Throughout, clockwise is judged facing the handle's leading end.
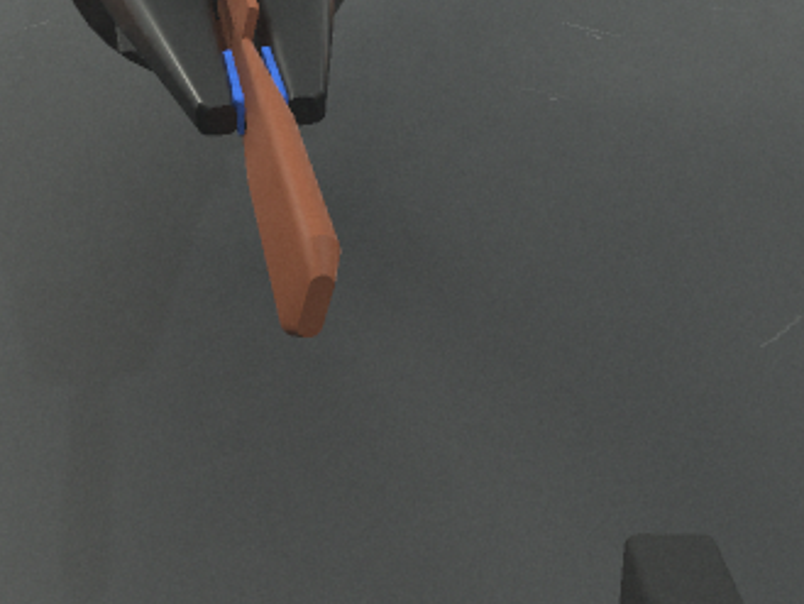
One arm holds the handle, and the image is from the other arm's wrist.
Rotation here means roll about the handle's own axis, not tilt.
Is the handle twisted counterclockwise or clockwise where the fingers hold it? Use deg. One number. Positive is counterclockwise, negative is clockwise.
-17
